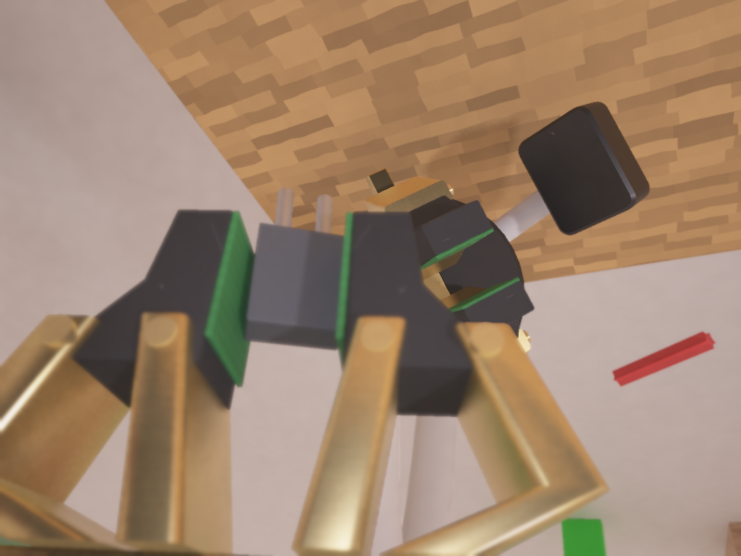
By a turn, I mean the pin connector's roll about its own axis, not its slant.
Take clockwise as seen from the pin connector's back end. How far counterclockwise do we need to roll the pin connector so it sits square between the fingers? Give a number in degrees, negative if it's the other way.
17
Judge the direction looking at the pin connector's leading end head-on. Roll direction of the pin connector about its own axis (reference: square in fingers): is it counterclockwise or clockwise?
Counterclockwise
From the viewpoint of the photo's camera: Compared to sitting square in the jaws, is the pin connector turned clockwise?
Yes
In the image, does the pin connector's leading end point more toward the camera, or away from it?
Away
